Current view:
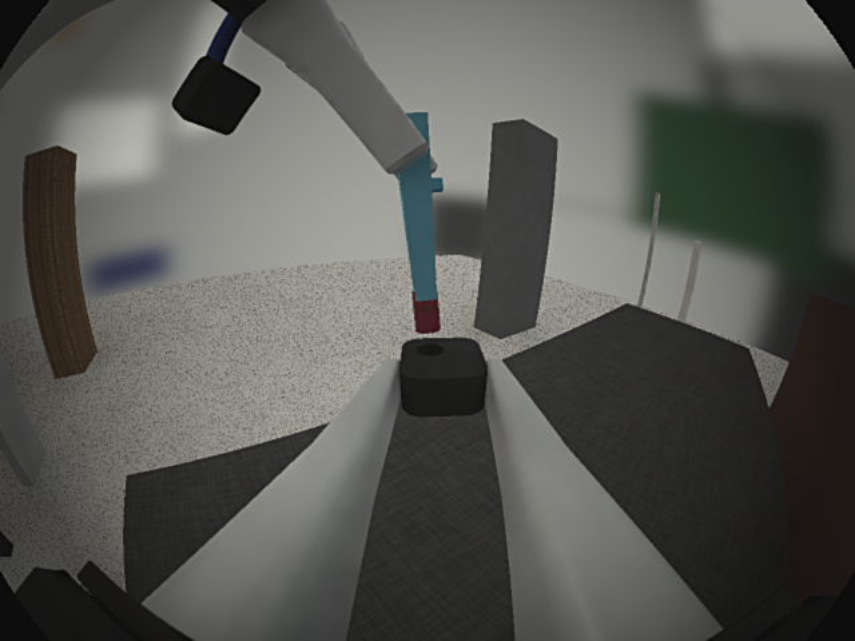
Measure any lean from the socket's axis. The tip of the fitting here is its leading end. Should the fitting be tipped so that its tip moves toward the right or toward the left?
Its tip should move toward the left.

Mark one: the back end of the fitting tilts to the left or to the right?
left

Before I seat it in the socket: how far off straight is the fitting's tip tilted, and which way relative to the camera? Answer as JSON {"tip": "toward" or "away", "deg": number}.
{"tip": "toward", "deg": 9}

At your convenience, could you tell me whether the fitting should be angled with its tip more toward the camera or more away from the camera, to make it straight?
Away

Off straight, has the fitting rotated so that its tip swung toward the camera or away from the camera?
Toward the camera
